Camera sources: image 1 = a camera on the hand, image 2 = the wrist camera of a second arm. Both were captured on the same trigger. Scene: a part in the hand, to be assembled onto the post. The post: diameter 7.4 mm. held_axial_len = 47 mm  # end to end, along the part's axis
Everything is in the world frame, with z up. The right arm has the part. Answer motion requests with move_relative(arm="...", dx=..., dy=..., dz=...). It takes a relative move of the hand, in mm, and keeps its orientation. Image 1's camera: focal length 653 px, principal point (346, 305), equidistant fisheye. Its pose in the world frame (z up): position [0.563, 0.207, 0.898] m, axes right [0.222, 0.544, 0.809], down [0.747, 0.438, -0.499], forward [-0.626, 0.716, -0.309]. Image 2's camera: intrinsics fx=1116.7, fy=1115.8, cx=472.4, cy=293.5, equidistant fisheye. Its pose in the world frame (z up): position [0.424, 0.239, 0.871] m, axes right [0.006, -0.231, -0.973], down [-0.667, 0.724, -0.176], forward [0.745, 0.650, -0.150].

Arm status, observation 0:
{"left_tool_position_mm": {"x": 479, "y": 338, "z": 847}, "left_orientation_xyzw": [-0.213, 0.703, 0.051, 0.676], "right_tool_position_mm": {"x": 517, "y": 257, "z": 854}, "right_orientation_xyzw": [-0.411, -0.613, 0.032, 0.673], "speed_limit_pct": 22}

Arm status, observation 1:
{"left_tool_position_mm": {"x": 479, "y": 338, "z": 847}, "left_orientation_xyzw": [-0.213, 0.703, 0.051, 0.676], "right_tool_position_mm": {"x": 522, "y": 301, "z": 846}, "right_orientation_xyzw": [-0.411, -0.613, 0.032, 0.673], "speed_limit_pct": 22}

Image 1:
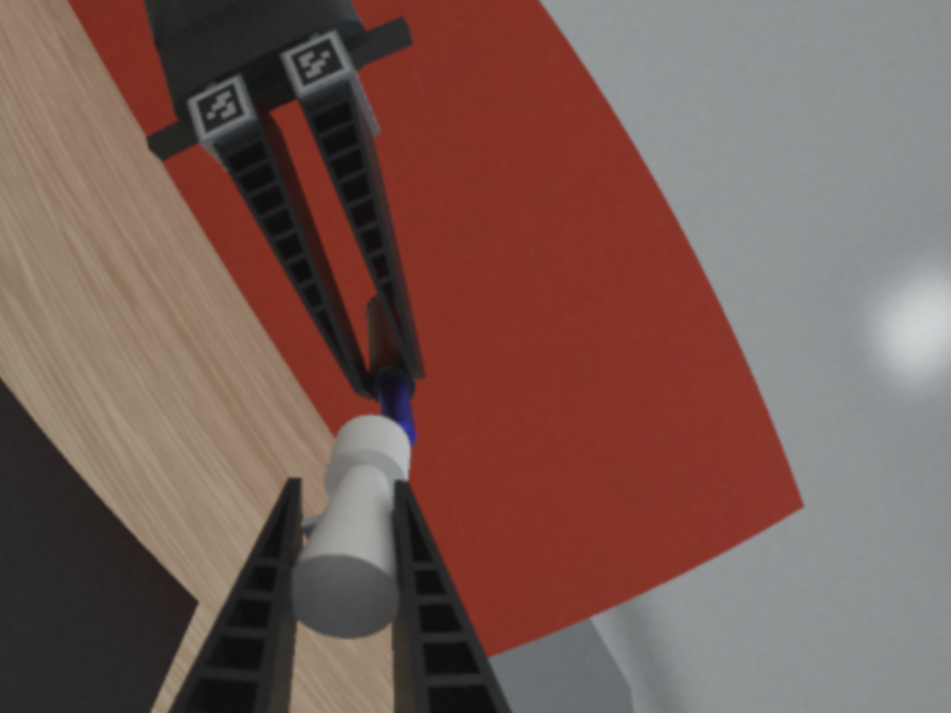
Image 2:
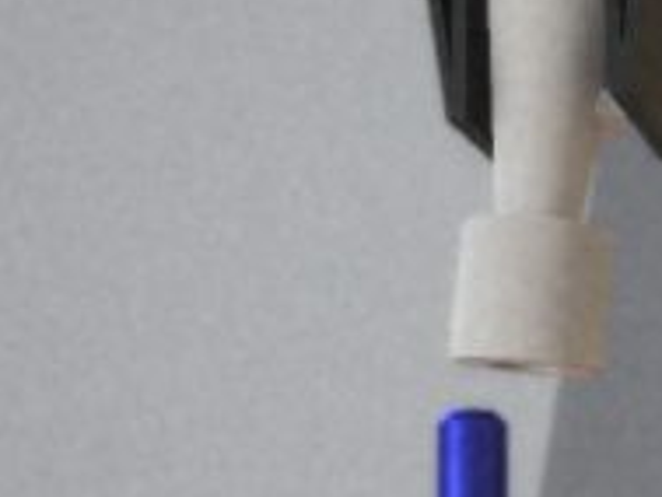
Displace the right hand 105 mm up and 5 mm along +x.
move_relative(arm="right", dx=5, dy=0, dz=105)
